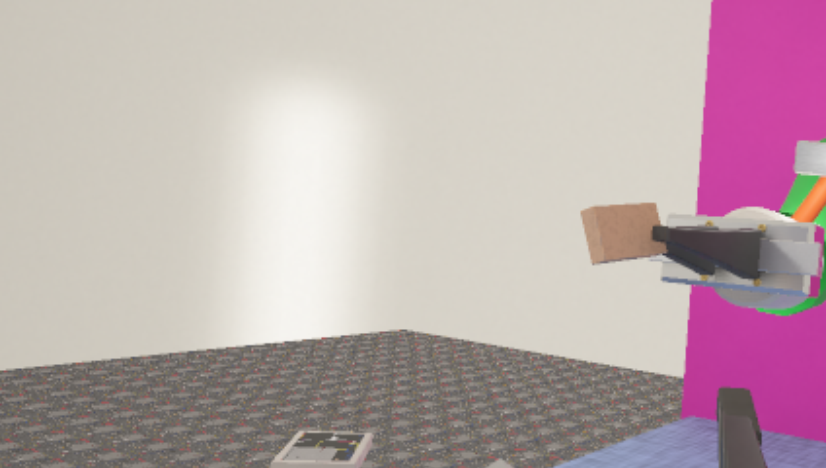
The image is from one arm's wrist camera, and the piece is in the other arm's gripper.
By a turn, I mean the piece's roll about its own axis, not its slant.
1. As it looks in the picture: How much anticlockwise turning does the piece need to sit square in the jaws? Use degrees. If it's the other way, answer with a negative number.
-19
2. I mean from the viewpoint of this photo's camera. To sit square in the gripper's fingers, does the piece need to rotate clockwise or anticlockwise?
clockwise
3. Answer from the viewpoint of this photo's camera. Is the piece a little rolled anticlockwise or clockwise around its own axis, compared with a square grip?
anticlockwise
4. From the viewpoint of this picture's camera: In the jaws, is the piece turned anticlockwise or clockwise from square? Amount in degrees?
19 degrees anticlockwise
